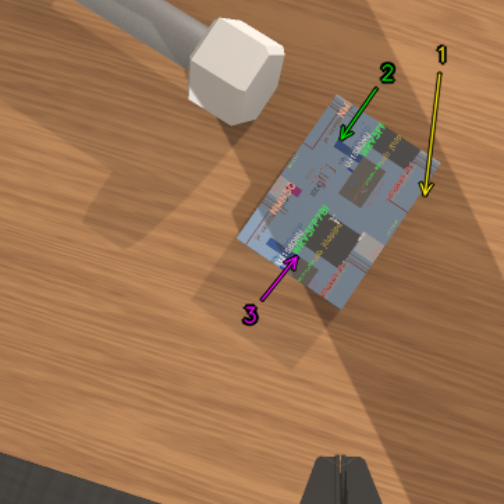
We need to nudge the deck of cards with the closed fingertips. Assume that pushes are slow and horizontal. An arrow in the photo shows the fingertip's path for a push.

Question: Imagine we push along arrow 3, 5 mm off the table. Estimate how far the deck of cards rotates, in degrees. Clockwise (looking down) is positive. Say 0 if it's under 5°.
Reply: 0

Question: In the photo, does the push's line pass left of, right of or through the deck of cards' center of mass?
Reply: Through it

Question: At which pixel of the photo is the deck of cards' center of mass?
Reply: (338, 204)
